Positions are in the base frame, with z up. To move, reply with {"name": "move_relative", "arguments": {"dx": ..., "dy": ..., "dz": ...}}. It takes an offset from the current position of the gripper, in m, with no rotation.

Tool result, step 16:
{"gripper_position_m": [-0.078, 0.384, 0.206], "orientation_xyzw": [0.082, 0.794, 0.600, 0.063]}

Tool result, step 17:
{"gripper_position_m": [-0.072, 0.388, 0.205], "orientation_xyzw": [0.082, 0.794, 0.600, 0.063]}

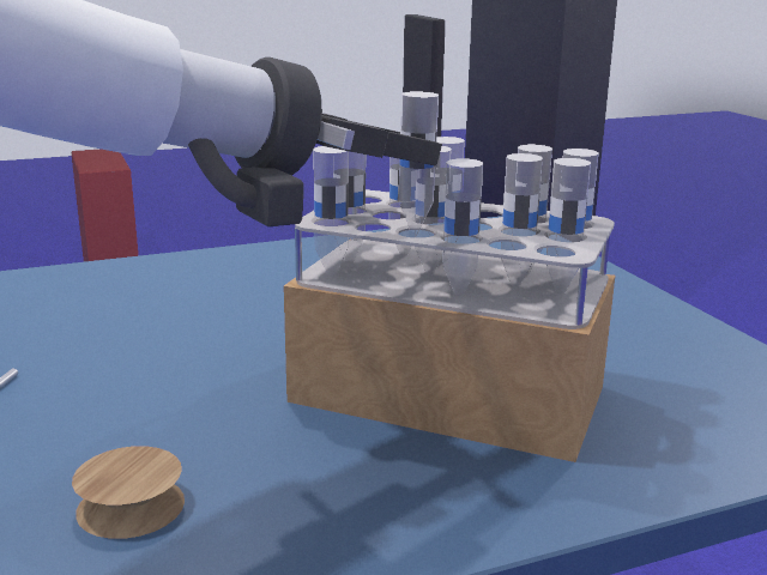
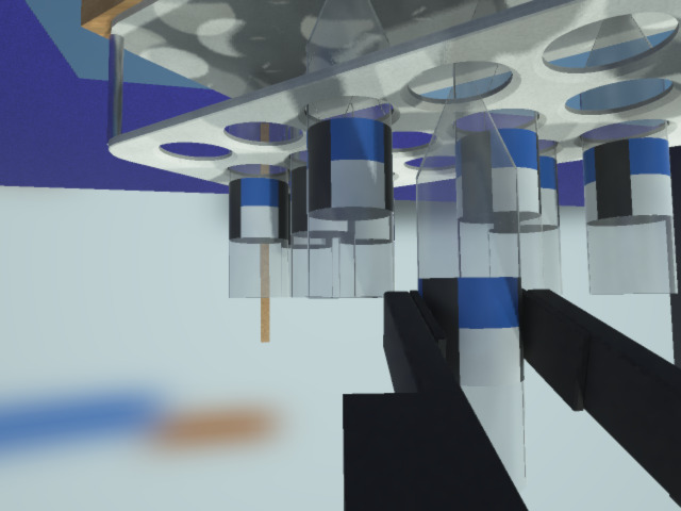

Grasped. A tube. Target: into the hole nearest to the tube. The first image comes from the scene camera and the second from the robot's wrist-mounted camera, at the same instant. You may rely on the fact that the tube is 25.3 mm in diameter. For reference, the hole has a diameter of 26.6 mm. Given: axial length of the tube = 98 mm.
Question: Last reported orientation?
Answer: [0.082, 0.794, 0.600, 0.063]
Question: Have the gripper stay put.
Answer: {"name": "move_relative", "arguments": {"dx": 0.000, "dy": 0.000, "dz": 0.000}}
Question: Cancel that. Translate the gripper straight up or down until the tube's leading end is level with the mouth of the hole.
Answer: {"name": "move_relative", "arguments": {"dx": 0.000, "dy": 0.000, "dz": 0.000}}
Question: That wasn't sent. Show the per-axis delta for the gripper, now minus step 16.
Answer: [0.006, 0.004, -0.001]
